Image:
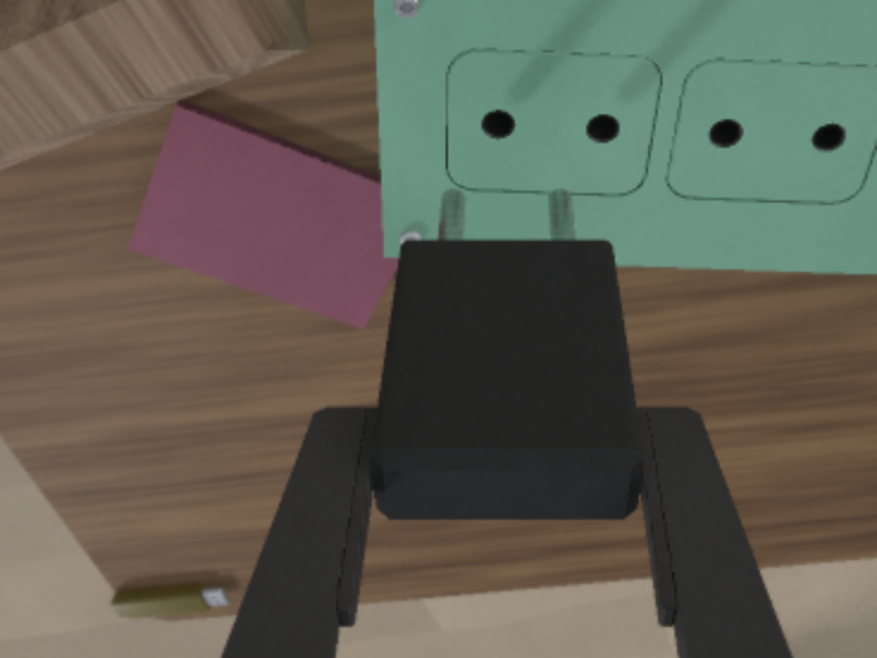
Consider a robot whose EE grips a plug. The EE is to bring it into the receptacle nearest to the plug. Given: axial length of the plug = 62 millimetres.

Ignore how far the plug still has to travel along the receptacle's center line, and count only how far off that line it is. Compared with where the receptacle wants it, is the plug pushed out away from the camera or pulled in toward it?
Pushed out
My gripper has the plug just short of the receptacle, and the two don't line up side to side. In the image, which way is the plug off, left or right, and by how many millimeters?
Left, 8 mm
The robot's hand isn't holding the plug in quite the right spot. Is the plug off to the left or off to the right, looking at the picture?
It's off to the left.
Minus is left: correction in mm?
8 mm
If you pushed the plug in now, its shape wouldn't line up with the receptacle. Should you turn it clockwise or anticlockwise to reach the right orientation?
Turn it clockwise.
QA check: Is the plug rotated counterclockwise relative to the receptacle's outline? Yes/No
Yes
